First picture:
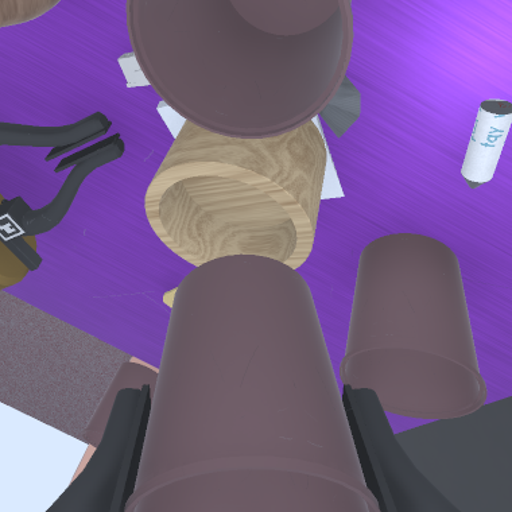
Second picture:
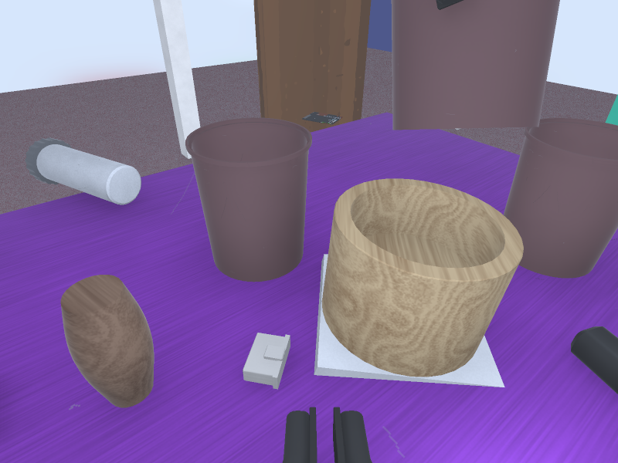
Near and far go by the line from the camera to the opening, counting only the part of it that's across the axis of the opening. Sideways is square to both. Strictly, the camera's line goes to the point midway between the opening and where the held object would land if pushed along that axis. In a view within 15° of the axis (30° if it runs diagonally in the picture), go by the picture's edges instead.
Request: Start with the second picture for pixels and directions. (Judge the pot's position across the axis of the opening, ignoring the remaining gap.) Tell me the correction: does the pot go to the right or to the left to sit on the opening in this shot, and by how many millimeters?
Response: To the left, 3.1 millimeters
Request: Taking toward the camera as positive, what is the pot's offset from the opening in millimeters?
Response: -15.5 mm
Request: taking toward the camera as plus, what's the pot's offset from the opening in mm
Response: -15.5 mm
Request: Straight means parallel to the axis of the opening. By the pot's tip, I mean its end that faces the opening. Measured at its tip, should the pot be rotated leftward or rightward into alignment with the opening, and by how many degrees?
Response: Leftward, 13°
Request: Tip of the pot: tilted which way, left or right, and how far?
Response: 13° to the right
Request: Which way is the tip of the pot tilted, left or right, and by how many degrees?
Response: Right, 13 degrees
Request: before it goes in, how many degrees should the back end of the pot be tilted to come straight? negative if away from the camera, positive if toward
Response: +16°
